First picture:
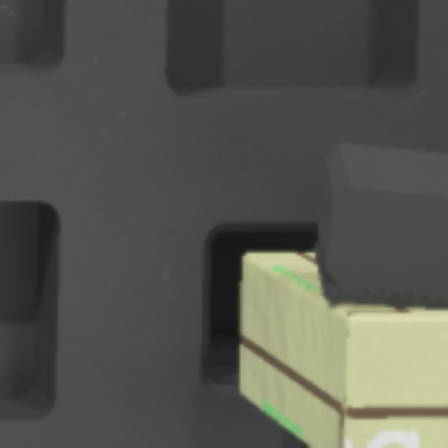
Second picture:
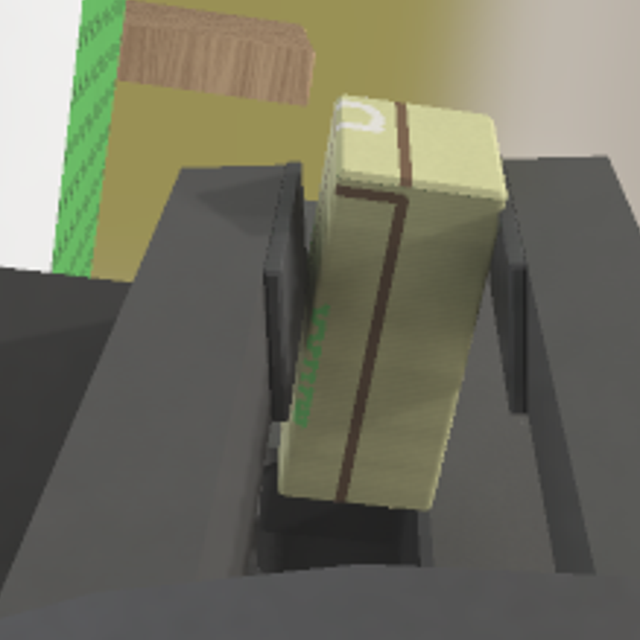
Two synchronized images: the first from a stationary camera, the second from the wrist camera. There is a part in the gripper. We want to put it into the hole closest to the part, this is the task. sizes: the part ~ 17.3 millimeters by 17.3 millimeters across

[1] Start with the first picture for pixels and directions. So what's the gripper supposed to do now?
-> It's lined up and straight, so guide it straight in.
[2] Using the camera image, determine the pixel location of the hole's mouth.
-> (287, 309)
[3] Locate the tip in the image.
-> (308, 323)
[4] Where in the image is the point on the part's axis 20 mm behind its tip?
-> (360, 355)
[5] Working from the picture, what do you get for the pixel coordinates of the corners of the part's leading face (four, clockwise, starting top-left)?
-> (246, 256), (374, 256), (371, 388), (243, 390)
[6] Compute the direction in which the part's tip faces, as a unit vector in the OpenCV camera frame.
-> [-0.18, 0.03, 0.98]
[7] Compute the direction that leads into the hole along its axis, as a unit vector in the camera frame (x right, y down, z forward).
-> [-0.18, 0.02, 0.98]
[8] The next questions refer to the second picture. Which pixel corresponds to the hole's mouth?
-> (341, 515)
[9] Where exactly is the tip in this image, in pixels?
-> (353, 455)
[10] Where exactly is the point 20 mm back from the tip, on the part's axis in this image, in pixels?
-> (382, 315)
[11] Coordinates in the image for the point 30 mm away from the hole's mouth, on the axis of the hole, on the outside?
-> (383, 309)
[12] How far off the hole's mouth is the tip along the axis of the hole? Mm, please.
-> 9.1 mm
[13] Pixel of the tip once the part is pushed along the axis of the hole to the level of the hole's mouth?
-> (341, 515)
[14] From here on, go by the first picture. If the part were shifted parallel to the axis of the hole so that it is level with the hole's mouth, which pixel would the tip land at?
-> (287, 309)
